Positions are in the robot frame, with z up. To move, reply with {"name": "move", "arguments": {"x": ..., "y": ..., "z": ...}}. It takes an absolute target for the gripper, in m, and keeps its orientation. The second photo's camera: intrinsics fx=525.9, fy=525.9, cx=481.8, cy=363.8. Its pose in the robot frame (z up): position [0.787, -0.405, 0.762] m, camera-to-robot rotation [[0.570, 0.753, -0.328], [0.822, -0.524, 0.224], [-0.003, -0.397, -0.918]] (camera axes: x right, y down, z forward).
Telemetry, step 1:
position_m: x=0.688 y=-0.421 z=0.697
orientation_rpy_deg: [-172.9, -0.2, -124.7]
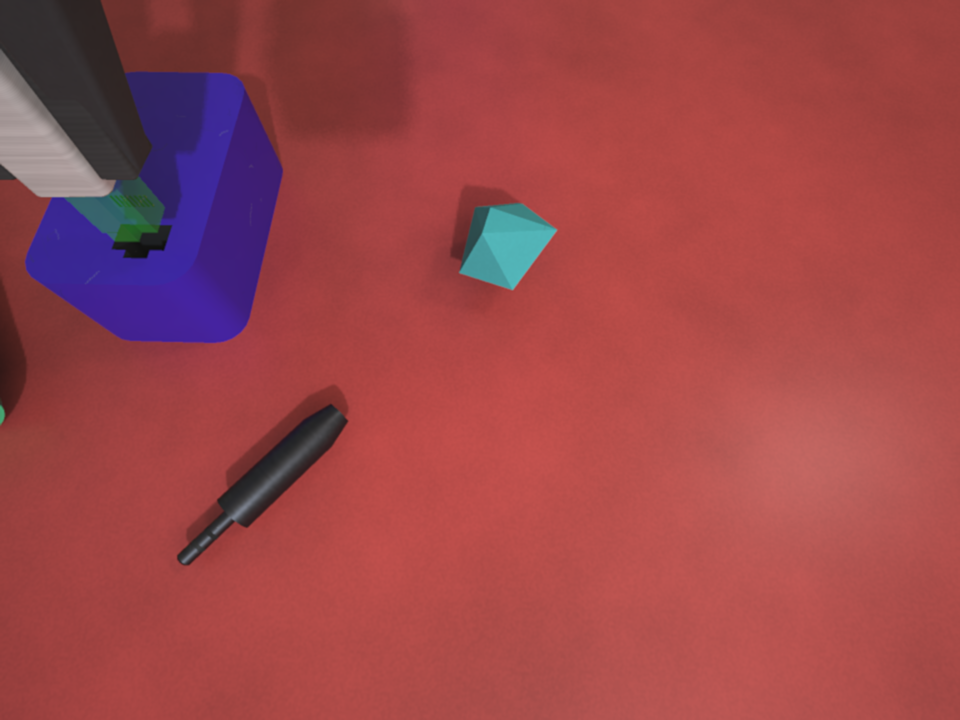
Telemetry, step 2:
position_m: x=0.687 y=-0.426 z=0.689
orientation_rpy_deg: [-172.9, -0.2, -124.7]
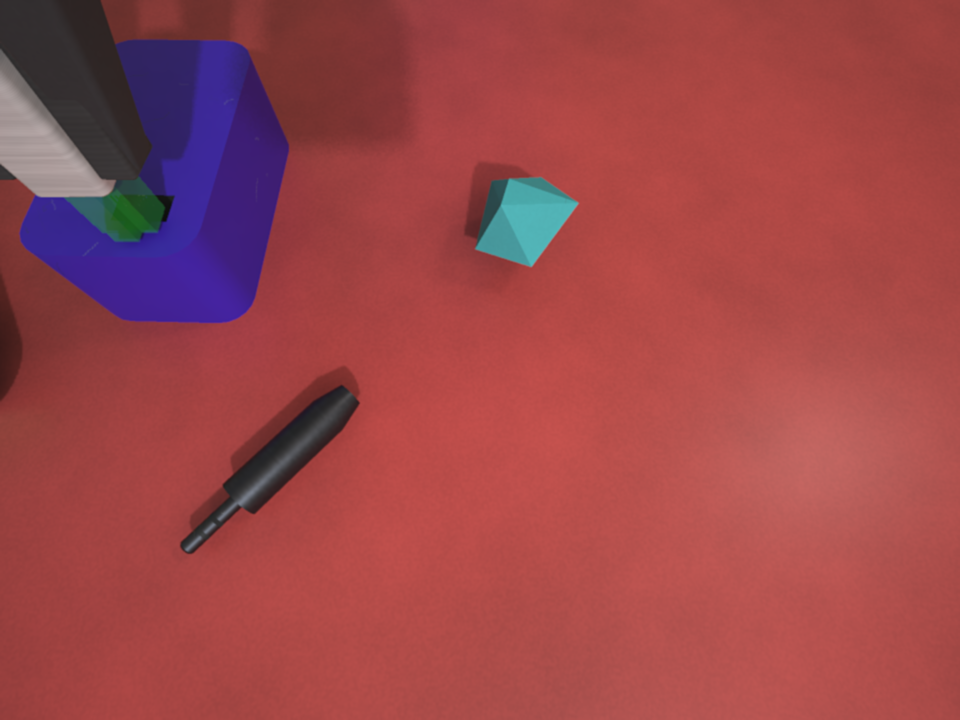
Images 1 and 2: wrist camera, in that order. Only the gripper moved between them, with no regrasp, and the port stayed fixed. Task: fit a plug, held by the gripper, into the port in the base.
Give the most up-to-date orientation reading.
[-172.9, -0.2, -124.7]
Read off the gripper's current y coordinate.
-0.426 m
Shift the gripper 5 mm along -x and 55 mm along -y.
{"name": "move", "arguments": {"x": 0.682, "y": -0.481, "z": 0.689}}
